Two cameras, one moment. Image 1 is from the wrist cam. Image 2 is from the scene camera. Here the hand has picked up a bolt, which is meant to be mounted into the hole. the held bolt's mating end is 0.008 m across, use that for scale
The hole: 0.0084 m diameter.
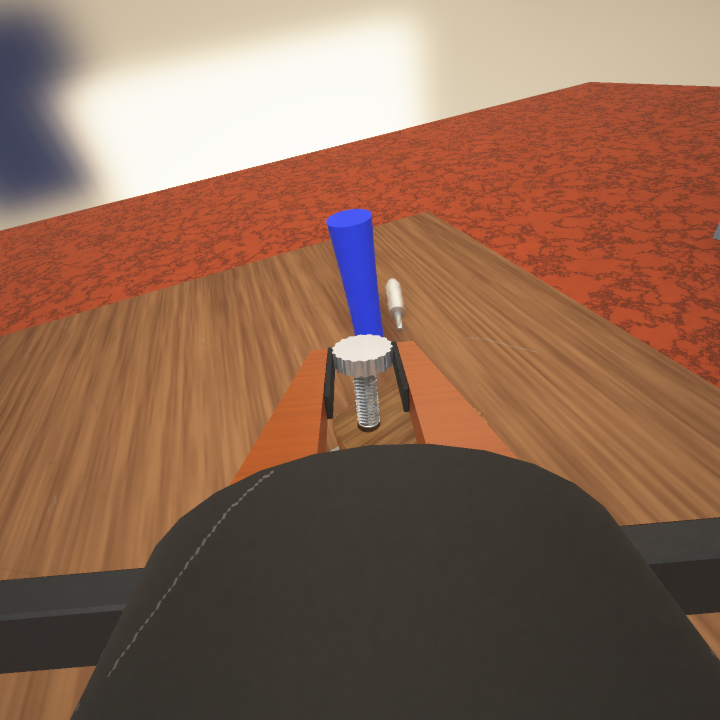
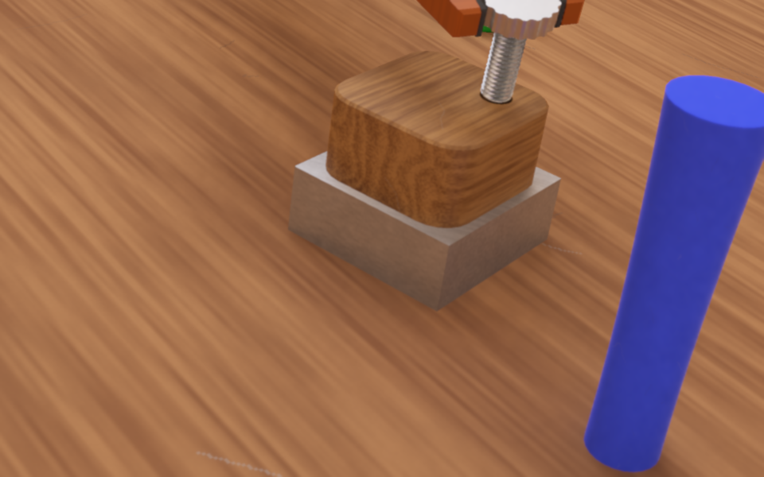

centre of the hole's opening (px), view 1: (368, 422)
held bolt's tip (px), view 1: (368, 421)
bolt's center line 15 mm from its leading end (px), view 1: (365, 384)
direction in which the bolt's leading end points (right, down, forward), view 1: [0.09, 0.88, 0.47]
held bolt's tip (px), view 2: (496, 93)
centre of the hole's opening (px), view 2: (496, 96)
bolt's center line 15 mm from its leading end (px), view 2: (508, 44)
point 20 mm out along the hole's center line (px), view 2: (510, 21)
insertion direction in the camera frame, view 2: [-0.13, 0.84, 0.52]
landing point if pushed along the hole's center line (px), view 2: (495, 96)
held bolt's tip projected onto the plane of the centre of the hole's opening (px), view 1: (369, 422)
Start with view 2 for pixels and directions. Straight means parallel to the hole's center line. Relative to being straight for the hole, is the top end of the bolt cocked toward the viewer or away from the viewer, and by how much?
Toward the viewer, 13°
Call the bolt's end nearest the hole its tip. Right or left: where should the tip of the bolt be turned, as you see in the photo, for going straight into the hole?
right
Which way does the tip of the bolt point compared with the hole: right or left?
Left
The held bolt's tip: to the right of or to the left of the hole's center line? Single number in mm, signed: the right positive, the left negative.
-0.1
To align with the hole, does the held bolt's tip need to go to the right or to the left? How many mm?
0.1 mm right
